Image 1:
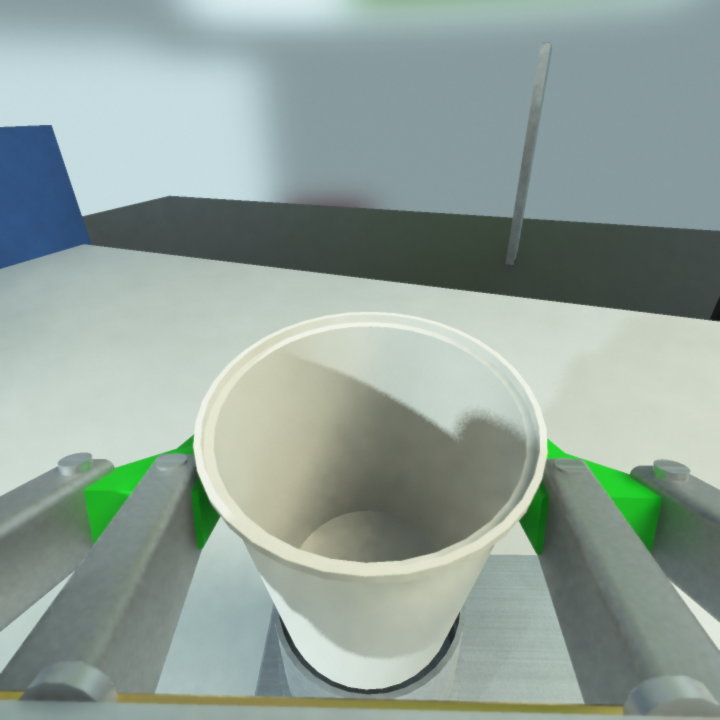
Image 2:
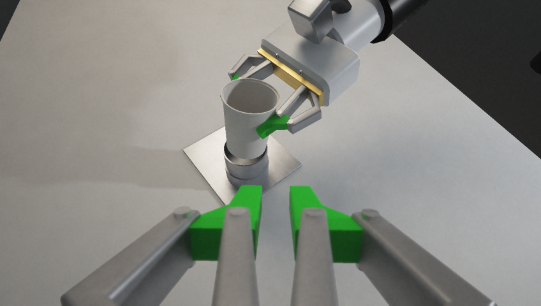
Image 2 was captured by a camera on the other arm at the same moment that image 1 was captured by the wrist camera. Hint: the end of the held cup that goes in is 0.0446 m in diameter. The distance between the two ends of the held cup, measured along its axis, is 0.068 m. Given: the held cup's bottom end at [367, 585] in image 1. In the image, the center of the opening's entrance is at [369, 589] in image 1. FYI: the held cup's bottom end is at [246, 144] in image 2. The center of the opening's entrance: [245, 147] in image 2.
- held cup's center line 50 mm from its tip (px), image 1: [368, 469]
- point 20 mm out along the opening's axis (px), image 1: [368, 541]
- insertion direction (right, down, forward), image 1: [0.02, 0.86, 0.51]
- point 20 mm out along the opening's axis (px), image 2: [244, 136]
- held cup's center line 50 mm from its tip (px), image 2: [249, 109]
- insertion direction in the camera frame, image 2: [-0.03, 0.58, 0.82]
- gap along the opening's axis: 4.7 mm
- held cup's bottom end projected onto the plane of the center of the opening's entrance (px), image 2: [246, 146]
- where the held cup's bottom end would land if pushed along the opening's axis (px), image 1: [368, 596]
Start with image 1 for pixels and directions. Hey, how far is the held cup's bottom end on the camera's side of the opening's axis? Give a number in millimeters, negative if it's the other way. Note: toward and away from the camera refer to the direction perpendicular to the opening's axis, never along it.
+2.0
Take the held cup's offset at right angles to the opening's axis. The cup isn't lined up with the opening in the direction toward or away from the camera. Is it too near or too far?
Too near
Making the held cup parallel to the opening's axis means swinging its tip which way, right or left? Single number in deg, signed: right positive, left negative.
0
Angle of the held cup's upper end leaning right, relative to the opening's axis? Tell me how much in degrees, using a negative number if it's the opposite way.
0
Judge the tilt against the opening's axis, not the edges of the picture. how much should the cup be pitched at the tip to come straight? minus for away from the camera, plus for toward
+9°
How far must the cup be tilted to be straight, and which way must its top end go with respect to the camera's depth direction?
9 degrees, top end away from the camera
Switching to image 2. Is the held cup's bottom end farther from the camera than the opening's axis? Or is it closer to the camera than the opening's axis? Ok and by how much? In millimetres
farther, 0.9 mm
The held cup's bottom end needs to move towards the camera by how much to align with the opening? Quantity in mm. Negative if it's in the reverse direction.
+0.9
